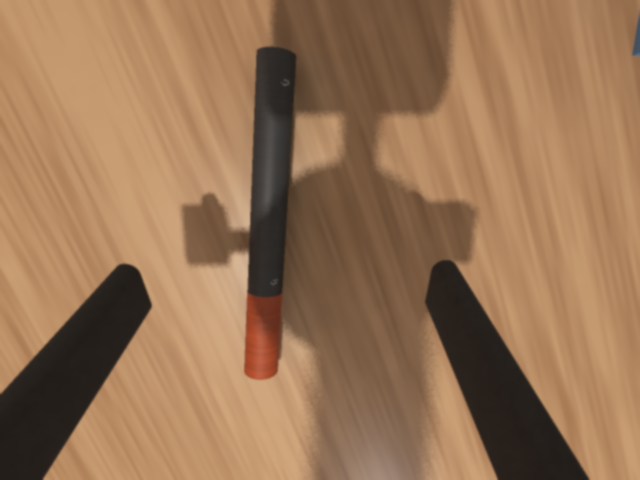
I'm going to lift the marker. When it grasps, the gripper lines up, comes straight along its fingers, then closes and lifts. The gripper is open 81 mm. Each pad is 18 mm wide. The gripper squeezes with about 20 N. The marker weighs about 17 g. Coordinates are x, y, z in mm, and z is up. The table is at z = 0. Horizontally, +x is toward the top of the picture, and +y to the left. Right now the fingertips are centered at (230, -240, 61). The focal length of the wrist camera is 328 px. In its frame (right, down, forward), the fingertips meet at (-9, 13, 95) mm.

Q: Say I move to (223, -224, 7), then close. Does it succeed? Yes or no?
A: Yes

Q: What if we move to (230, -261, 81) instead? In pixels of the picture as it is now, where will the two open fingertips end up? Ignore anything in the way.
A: (192, 315) and (545, 311)
